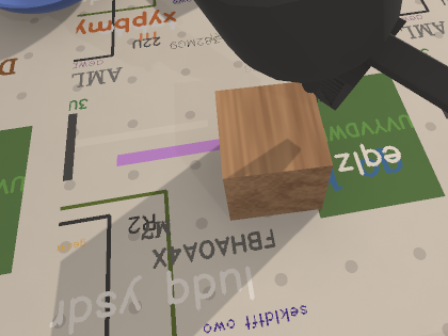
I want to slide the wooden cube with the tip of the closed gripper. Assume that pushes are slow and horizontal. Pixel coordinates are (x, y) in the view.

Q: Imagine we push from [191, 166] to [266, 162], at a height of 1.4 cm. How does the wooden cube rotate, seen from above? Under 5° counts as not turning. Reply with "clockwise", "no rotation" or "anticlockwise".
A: no rotation
